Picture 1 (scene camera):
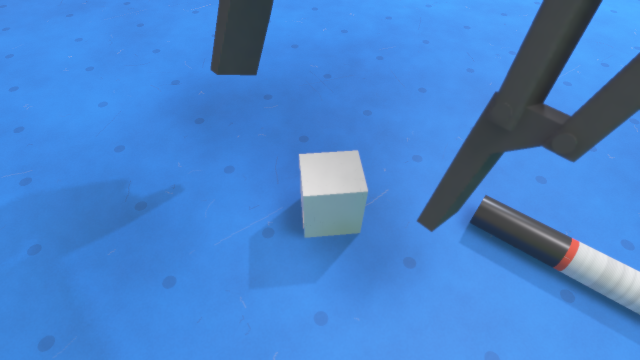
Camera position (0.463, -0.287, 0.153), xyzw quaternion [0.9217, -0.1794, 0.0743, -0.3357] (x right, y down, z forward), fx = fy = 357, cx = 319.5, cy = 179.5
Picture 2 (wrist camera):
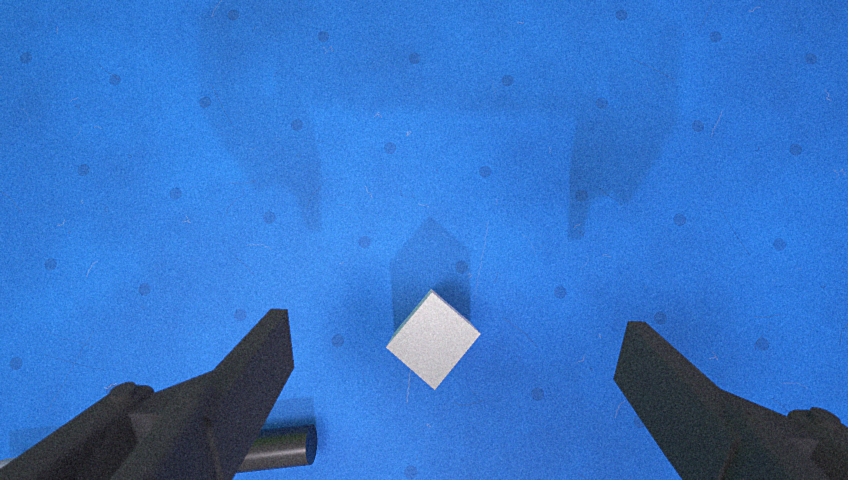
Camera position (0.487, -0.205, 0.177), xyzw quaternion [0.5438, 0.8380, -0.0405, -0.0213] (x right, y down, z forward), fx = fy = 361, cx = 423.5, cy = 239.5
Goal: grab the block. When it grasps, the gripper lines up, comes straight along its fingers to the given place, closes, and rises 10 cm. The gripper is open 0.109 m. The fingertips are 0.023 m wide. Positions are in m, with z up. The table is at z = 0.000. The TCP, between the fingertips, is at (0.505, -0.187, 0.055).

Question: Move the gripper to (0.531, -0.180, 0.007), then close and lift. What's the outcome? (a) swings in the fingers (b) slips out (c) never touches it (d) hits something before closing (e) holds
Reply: b

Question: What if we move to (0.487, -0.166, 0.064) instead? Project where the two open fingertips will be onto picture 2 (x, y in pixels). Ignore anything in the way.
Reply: (367, 318) and (723, 331)

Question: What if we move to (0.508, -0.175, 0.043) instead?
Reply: (331, 355) and (633, 366)

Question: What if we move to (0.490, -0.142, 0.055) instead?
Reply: (432, 353) and (765, 365)

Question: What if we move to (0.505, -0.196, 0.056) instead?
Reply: (267, 329) and (597, 341)

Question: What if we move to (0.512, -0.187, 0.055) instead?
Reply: (282, 358) and (612, 370)

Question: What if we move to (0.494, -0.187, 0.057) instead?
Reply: (303, 308) and (636, 320)

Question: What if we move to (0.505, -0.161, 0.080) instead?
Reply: (345, 399) and (769, 415)

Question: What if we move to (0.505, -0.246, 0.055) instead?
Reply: (135, 267) and (455, 278)
